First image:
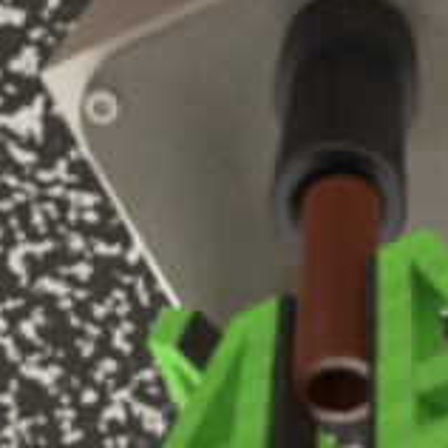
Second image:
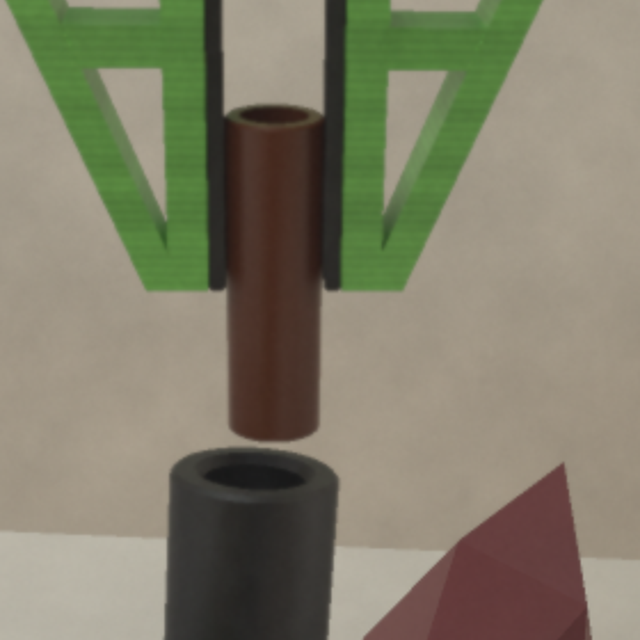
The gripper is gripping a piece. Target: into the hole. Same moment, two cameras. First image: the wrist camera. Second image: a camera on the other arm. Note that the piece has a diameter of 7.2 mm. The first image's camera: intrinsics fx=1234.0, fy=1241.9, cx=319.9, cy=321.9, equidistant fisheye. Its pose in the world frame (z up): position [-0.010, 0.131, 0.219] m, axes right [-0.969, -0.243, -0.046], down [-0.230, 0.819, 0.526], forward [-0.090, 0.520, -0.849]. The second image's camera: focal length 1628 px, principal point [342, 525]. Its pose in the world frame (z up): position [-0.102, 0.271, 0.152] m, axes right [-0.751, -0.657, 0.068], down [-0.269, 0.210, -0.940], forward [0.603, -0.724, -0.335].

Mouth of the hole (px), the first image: [337, 208]
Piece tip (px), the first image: [341, 208]
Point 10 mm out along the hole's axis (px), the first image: [333, 259]
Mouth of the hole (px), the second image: [255, 470]
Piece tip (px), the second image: [273, 423]
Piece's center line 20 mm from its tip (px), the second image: [274, 171]
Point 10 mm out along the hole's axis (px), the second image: [261, 345]
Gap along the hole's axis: 3.5 mm
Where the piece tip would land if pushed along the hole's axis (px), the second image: [271, 466]
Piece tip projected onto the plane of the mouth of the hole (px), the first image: [342, 191]
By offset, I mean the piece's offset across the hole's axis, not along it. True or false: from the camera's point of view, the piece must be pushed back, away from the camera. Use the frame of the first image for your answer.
True
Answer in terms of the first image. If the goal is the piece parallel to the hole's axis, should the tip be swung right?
Yes
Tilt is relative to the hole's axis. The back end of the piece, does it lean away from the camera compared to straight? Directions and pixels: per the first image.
Yes
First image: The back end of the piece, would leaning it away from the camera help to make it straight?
No
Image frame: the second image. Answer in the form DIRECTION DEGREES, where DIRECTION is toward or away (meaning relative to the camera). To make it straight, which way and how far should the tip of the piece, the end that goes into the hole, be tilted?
toward 8
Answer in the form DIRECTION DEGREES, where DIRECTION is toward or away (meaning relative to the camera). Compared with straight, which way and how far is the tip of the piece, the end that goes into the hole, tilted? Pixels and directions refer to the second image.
away 8
